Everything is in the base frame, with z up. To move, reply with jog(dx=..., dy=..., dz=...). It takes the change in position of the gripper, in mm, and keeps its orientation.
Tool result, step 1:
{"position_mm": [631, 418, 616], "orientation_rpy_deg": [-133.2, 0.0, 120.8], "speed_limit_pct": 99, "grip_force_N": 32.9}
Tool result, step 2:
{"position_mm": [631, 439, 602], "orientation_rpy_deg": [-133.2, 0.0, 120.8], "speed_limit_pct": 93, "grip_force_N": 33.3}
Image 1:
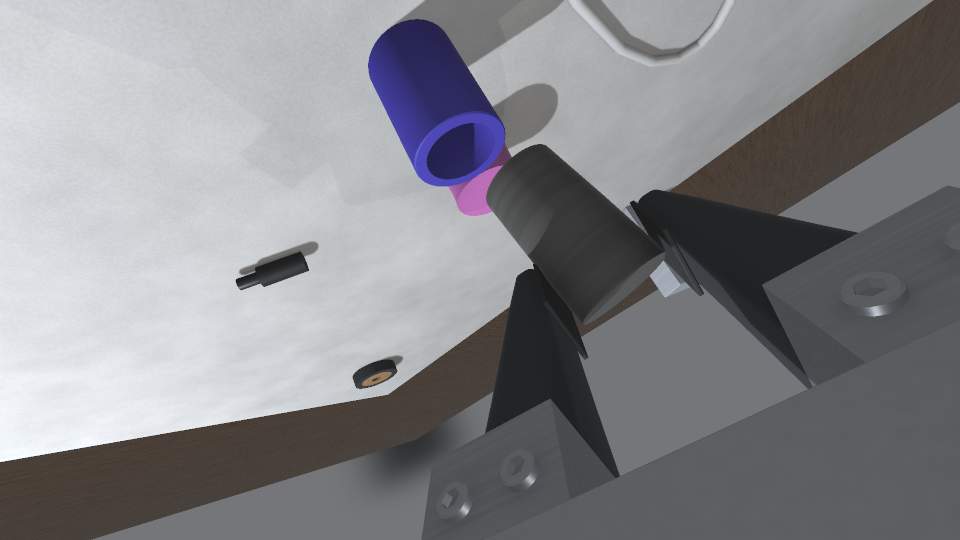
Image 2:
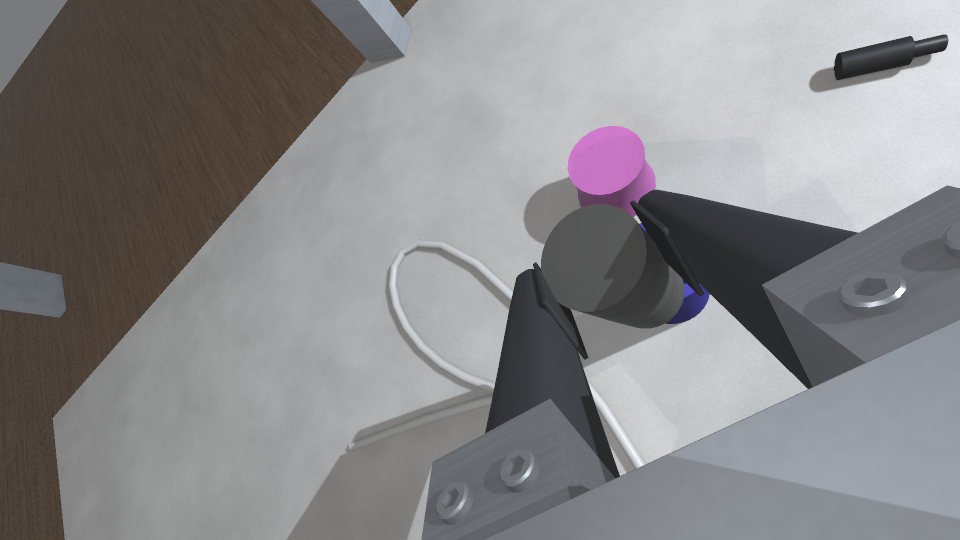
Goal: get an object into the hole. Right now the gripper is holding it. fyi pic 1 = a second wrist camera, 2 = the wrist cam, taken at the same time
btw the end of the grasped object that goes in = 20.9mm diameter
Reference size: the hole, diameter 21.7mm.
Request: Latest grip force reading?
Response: 33.3 N
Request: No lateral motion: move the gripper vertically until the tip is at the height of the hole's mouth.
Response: jog(dx=0, dy=0, dz=-27)
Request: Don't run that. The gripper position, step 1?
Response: [631, 418, 616]
